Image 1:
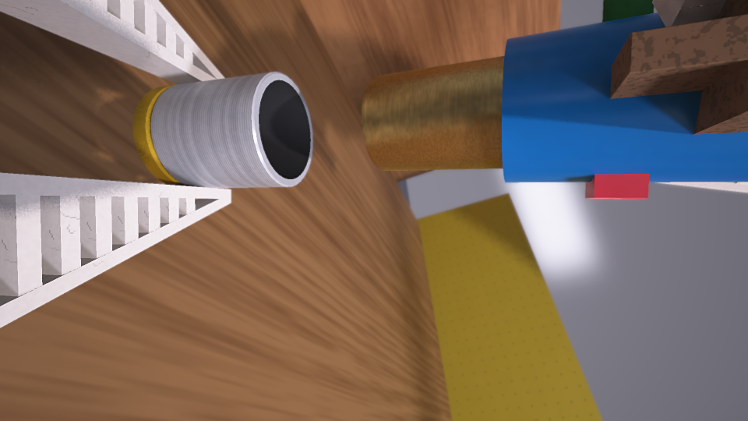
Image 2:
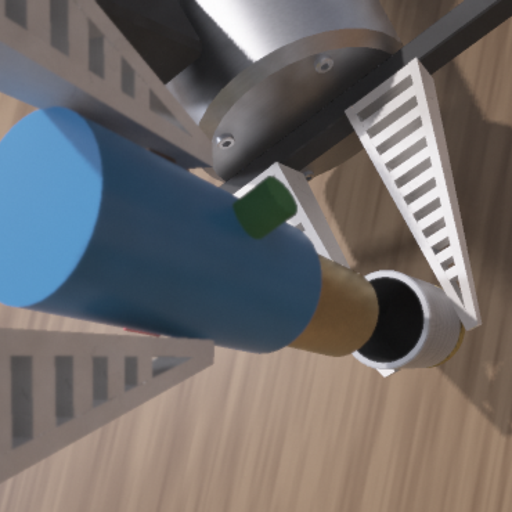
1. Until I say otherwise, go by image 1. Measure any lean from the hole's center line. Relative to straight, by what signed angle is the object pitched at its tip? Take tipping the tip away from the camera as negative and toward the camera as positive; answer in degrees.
-9°
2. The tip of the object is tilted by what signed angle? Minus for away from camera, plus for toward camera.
-9°
